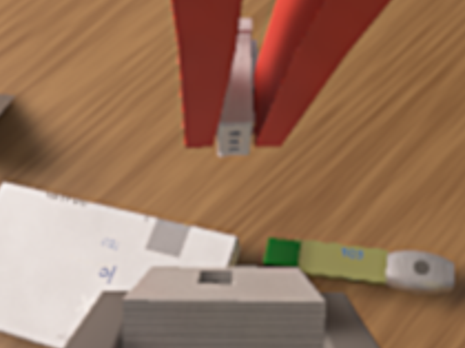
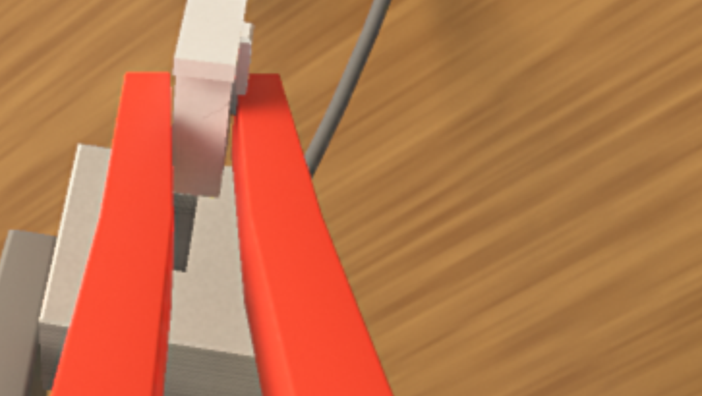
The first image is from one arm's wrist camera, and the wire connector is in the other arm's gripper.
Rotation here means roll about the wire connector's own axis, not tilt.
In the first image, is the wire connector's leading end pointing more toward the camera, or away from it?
toward

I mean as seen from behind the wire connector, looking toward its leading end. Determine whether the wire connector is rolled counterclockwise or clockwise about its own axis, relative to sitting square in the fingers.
clockwise
